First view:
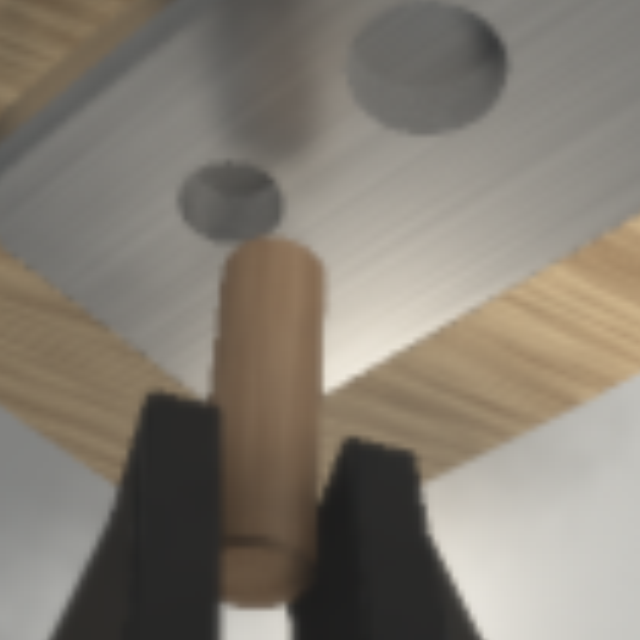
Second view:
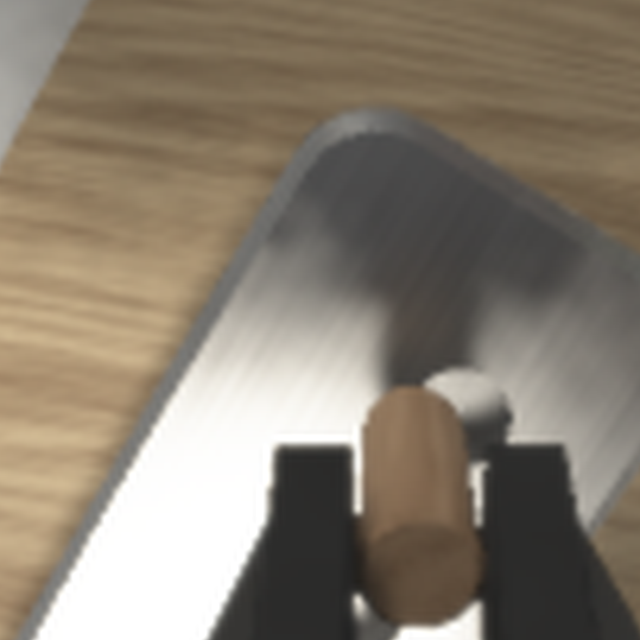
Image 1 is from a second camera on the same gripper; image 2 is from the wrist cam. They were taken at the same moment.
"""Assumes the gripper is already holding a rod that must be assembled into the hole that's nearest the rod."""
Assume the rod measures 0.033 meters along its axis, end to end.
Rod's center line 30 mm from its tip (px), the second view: [419, 558]
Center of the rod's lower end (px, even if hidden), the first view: [274, 271]
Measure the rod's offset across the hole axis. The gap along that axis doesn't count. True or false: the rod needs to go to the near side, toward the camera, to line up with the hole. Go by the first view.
True
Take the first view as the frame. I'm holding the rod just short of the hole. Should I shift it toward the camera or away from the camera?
I should shift it toward the camera.
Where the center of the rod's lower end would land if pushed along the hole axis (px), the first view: [277, 222]
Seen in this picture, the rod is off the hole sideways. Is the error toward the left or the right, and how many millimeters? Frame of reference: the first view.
Toward the right, 4 mm
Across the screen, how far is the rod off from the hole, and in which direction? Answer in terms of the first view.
4 mm to the right
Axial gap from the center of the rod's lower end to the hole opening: 7 mm
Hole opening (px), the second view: [460, 419]
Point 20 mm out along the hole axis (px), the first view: [213, 362]
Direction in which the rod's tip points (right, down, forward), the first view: [0.07, -0.76, 0.65]
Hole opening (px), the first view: [230, 203]
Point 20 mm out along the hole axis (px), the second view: [472, 490]
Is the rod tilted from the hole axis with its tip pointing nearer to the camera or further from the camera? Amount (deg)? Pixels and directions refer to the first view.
0°
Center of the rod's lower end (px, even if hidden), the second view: [412, 432]
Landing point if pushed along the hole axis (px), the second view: [411, 411]
